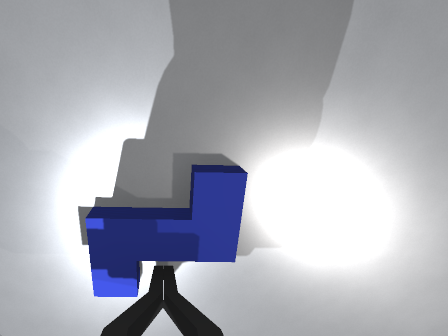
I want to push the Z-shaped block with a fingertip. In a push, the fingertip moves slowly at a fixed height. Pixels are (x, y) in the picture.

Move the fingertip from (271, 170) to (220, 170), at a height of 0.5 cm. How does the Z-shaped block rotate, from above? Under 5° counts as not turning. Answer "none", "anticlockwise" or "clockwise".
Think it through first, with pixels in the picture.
In the picture, it goes mostly left.
The center of mass is at (163, 234).
The push's line passes above the center of mass.
Pushing left, above the center of mass, turns it counterclockwise.
Answer: anticlockwise
